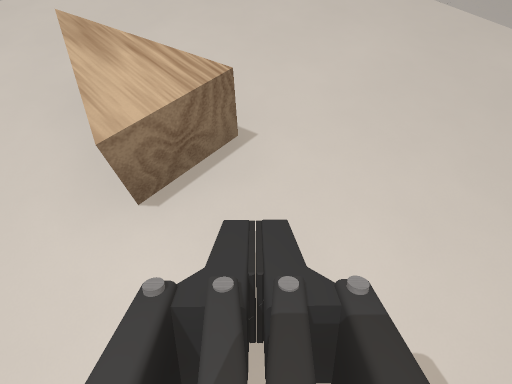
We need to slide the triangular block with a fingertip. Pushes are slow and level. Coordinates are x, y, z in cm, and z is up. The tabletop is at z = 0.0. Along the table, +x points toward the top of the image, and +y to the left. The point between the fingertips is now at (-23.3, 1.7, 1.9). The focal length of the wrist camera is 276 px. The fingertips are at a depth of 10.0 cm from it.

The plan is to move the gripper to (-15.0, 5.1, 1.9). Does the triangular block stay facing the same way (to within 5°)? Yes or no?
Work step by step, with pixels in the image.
The push goes from (255, 248) to (190, 99).
In the image, it goes mostly up.
The center of mass is at (140, 101).
The push's line passes right of the center of mass.
Pushing up, right of the center of mass, turns it counterclockwise.
Answer: No
